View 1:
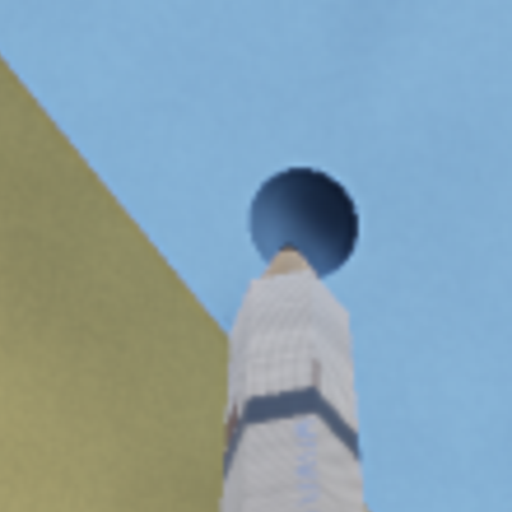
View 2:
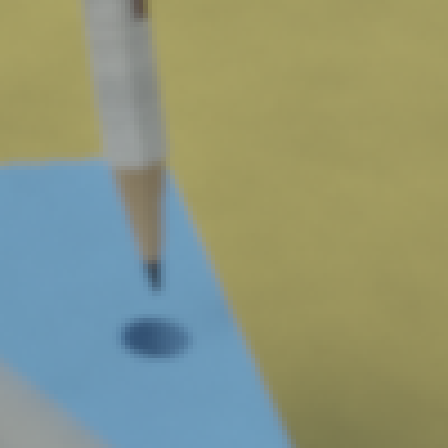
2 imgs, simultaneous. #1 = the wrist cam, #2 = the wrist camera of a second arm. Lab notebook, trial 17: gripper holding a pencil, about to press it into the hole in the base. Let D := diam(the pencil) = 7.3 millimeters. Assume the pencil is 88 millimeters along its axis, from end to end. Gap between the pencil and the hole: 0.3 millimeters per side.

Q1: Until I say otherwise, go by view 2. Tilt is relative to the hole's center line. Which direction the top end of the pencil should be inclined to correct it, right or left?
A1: It should be inclined to the right.

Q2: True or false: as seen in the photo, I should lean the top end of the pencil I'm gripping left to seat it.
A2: False

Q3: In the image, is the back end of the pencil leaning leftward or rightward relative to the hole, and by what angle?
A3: Leftward, 12.4°

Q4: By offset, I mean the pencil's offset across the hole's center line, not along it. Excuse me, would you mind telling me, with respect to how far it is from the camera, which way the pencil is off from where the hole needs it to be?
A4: Too far from the camera

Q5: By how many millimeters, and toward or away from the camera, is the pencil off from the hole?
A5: 0.7 mm away from the camera.

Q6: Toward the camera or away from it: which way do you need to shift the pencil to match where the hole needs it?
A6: Toward

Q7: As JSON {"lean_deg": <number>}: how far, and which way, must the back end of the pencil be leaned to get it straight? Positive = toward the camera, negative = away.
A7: {"lean_deg": 12.2}

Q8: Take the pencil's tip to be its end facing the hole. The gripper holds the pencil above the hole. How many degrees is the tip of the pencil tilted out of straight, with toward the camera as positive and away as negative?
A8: +12.2°
